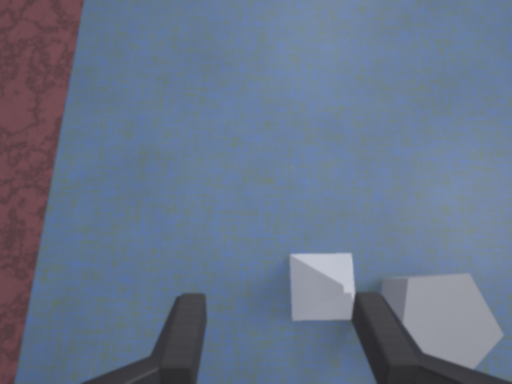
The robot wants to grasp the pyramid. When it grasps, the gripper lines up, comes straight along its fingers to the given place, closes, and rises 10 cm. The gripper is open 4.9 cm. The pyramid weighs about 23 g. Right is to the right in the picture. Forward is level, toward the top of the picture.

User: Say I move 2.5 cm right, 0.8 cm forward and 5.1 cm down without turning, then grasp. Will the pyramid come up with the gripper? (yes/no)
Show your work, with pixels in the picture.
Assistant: Open fingertips: (270, 281) and (369, 280)
Their height above the table: 3.2 cm
Way in: clear.
The fingers overlap it by 1.7 cm from their tips.
Width at the pads: 1.6 cm
Once gripped, the pads press on it about 20° from head-on.
Weight: about 23 g
Center of mass: (328, 286)
The pads can hold that.
Answer: yes

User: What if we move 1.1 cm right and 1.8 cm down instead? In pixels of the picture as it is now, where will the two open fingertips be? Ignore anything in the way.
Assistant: (241, 303) and (367, 302)

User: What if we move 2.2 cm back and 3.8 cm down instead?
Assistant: (216, 354) and (329, 353)

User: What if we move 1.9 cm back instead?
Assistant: (204, 369) and (356, 367)

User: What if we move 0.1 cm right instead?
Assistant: (209, 307) and (355, 306)
